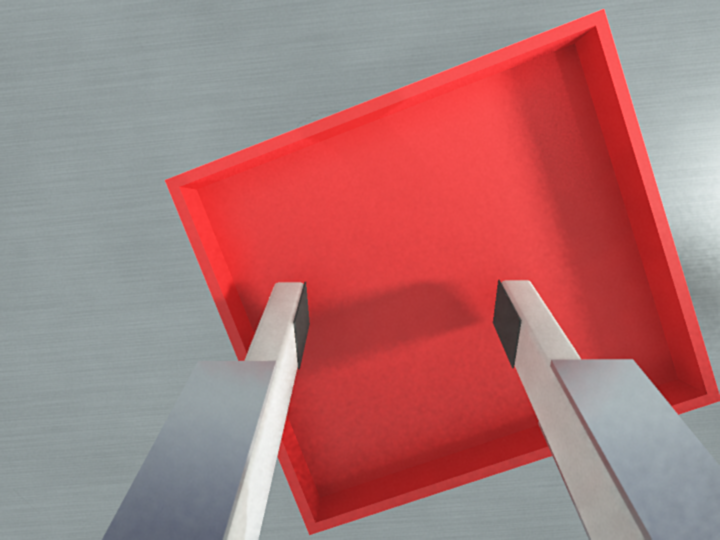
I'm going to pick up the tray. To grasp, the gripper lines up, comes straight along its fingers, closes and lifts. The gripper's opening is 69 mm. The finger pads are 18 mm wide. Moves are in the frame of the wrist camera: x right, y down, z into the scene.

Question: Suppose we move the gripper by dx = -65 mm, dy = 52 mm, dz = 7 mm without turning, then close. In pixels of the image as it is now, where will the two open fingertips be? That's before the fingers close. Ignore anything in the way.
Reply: [143, 435] and [320, 435]

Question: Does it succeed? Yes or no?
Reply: Yes

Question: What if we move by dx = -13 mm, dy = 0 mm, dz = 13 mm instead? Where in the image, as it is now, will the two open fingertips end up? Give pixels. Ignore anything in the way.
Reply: [280, 300] and [453, 299]
